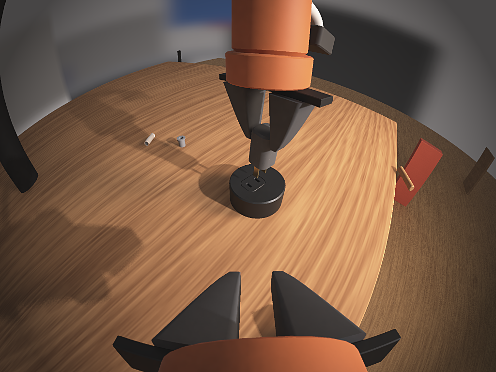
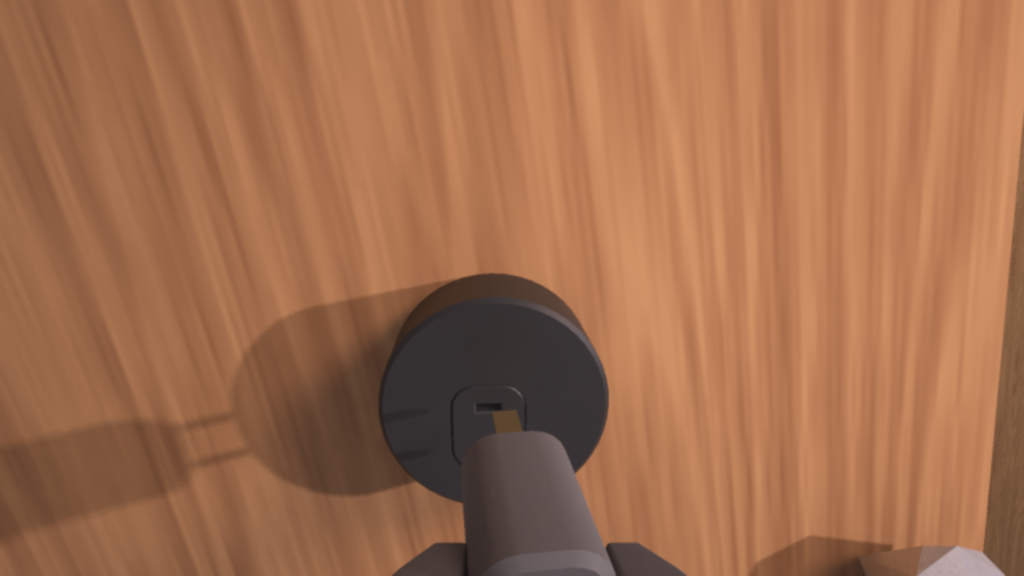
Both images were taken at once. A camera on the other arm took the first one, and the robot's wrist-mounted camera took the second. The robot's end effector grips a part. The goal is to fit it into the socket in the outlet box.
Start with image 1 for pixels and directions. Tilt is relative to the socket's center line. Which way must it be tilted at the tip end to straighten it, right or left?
right
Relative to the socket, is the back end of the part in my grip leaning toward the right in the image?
Yes
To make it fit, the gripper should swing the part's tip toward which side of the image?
Right
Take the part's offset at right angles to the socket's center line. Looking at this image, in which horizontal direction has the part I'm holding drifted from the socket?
To the right.
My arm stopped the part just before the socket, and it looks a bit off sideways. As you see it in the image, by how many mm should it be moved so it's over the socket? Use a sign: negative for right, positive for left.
+6.3 mm
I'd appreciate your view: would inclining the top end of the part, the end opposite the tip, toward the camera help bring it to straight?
No
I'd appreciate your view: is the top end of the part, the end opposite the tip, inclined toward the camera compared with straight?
Yes
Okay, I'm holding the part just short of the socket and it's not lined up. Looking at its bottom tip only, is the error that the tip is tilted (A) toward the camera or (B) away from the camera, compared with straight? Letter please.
B
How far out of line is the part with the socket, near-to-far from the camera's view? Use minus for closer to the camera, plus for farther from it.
+1.4 mm
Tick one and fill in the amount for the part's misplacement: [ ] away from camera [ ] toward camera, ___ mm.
Away from camera, 1.4 mm
